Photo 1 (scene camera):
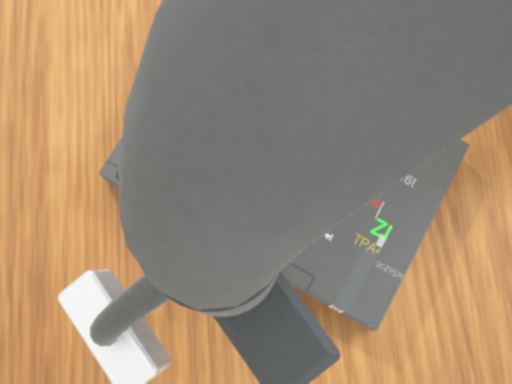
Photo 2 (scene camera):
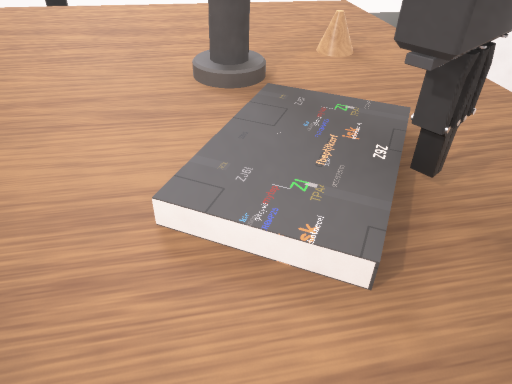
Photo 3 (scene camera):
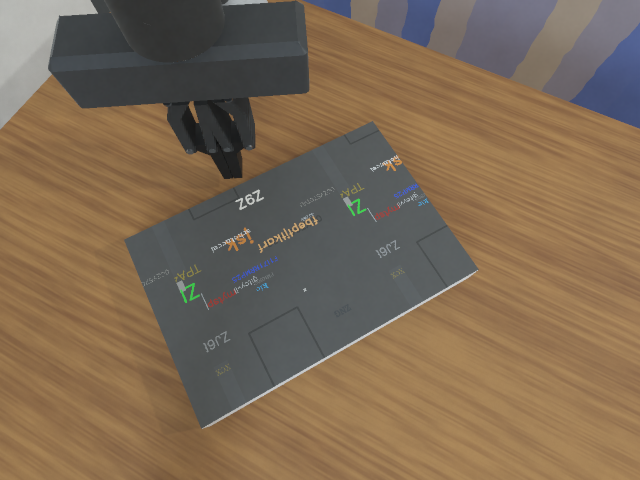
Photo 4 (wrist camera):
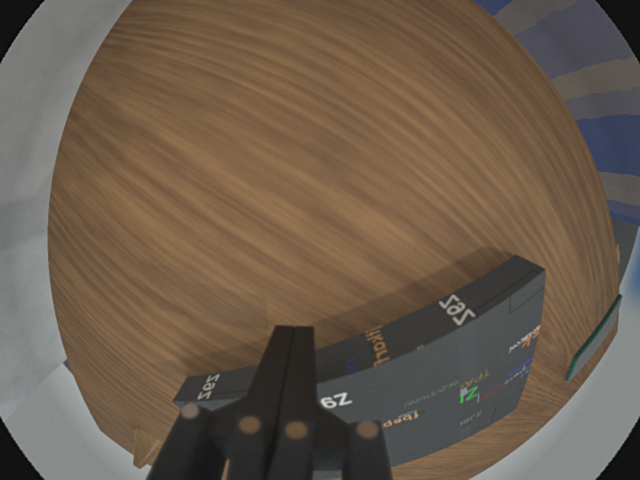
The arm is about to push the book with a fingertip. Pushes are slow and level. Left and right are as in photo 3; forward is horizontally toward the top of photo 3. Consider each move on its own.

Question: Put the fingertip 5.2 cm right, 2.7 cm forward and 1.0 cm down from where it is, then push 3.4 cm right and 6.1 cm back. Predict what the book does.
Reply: It slides, and turns clockwise by about 20° (seen from above).

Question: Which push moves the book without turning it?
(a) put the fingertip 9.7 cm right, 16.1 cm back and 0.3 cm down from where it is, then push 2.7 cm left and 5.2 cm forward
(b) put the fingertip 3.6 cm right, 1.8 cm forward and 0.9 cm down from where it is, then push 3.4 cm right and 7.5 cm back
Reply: (a)

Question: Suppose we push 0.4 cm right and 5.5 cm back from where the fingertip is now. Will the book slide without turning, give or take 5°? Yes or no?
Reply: No

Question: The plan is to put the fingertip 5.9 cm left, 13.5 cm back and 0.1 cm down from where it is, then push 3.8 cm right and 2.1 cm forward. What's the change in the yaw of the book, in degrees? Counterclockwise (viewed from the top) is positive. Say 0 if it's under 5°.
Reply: 0

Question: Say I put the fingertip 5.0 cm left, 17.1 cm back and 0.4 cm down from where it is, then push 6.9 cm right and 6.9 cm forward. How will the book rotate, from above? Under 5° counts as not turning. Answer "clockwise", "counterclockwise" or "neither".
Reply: neither

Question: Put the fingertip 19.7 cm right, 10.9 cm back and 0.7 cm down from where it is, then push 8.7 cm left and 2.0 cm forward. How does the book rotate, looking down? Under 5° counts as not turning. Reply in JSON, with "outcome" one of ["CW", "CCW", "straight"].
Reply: {"outcome": "CCW"}

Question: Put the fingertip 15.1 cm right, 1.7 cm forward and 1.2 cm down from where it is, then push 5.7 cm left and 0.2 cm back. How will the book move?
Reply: It slides, and turns counterclockwise by about 15° (seen from above).

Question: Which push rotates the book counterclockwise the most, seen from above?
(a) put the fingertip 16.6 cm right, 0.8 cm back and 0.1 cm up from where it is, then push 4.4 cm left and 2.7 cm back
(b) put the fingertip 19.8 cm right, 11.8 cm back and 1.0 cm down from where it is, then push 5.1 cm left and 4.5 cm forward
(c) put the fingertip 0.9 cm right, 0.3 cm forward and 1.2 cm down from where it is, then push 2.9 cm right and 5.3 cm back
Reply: (b)

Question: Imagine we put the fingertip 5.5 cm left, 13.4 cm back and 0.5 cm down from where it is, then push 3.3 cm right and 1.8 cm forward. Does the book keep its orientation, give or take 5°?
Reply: Yes

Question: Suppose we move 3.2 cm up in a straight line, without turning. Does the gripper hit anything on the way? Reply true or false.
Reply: false

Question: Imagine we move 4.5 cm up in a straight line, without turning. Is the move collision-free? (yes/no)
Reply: yes
